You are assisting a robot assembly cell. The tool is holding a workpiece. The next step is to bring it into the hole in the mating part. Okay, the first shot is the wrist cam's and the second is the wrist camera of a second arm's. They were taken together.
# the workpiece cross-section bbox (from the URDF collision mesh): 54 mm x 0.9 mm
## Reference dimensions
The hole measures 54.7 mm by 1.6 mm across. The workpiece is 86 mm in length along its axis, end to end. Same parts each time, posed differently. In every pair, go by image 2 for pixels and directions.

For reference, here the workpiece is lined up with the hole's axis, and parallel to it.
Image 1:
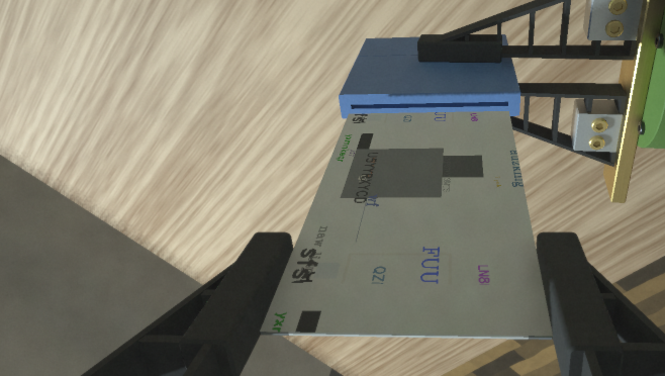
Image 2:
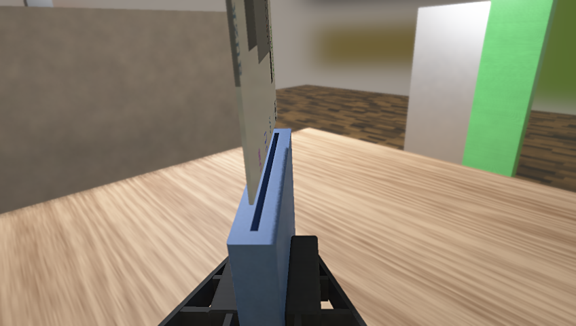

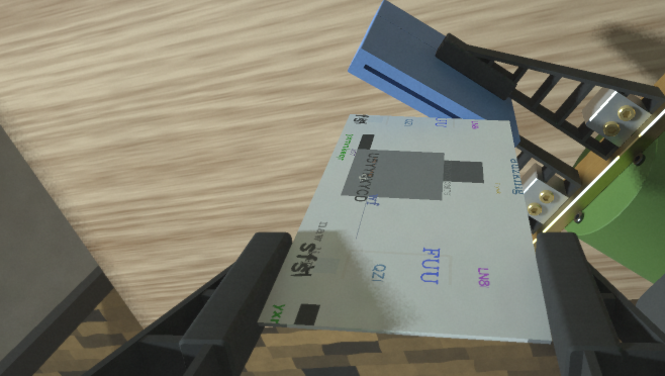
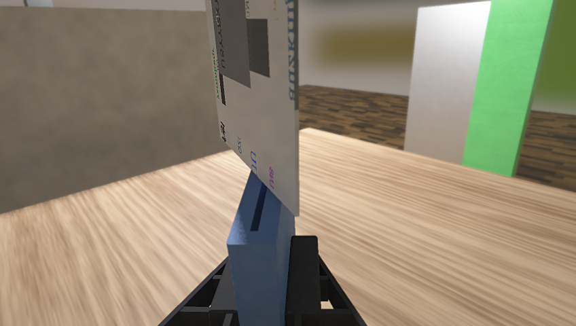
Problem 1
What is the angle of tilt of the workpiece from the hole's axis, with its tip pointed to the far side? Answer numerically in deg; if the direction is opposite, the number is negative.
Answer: -1

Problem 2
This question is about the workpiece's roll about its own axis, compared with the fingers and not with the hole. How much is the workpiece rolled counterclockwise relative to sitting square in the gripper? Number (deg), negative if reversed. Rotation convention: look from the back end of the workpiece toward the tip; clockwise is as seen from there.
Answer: -4

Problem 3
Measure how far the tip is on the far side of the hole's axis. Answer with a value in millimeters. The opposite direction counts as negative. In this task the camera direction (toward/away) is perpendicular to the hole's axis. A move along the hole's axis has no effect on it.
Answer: 0.8

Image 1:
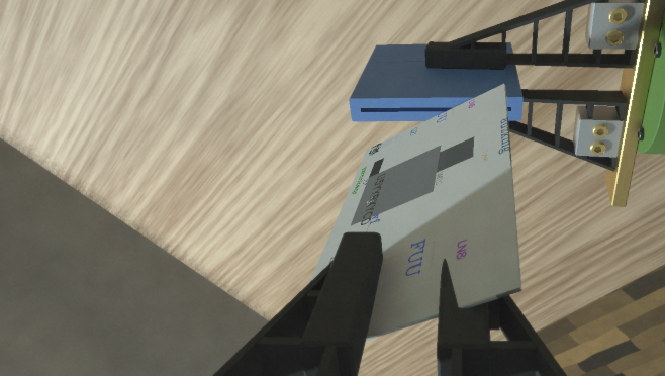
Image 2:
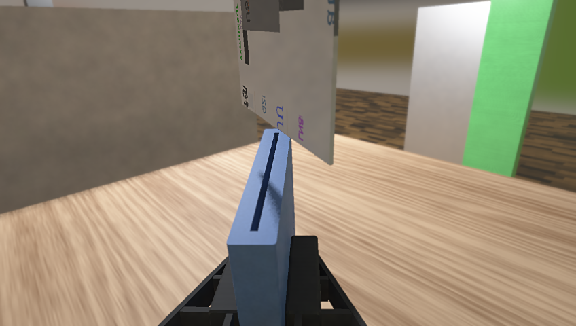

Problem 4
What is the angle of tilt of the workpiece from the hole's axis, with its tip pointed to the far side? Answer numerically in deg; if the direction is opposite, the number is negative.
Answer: -2

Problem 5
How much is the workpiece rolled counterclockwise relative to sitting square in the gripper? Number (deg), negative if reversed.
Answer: 28

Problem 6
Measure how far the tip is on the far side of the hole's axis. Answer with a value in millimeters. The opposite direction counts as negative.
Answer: -0.4

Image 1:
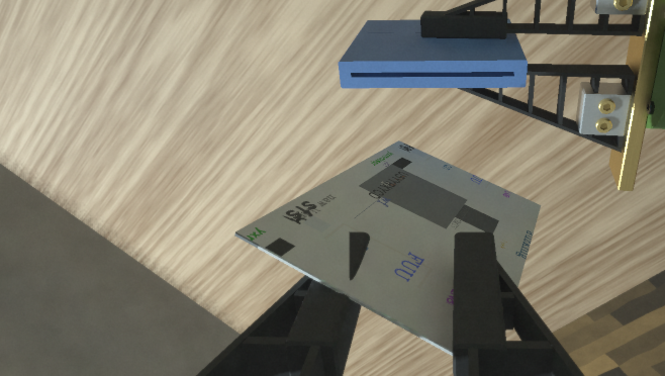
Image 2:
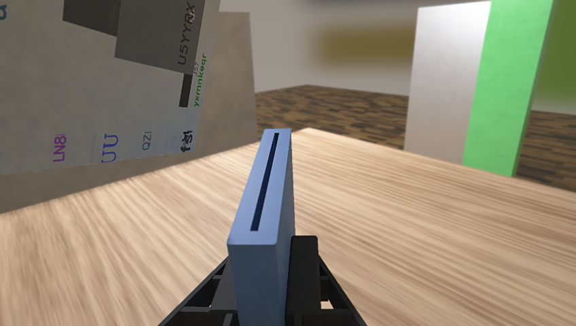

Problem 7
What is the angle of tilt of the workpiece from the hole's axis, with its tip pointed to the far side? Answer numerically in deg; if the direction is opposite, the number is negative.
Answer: -9

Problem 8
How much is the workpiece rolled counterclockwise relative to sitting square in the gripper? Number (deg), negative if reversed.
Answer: -22

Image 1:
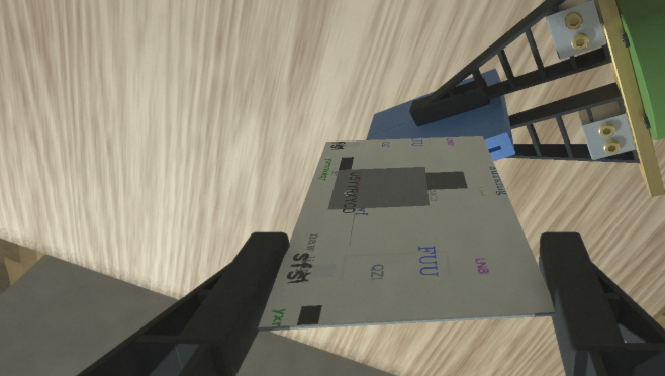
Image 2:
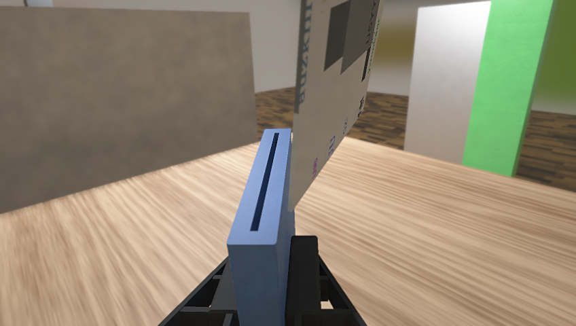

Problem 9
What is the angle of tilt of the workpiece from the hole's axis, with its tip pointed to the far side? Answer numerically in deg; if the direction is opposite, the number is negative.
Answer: 10

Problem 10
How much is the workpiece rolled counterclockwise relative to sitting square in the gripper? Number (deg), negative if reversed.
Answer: -1

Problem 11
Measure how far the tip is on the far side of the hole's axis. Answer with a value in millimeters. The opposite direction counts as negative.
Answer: 1.0

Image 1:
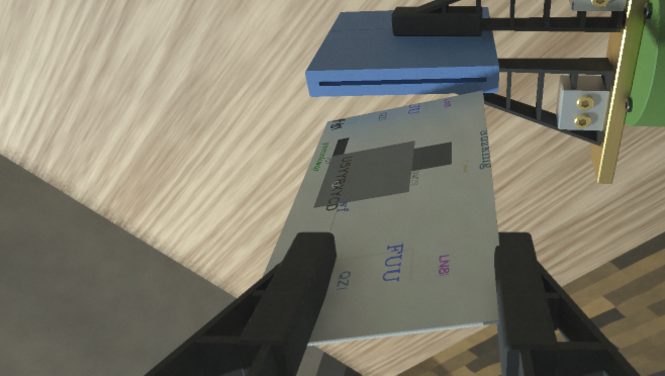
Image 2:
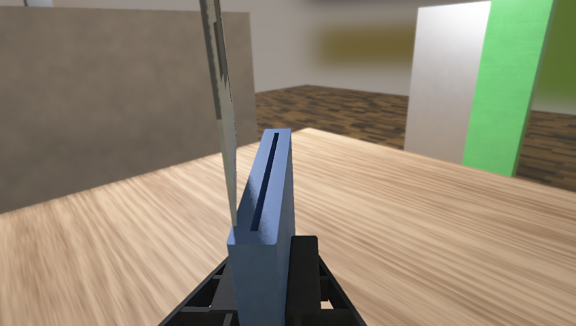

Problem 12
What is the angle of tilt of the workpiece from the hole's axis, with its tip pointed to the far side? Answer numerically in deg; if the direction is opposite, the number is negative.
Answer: 0

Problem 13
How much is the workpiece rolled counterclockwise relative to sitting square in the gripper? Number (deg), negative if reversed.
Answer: 11

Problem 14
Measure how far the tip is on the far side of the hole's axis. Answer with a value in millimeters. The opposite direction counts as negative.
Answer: 2.2
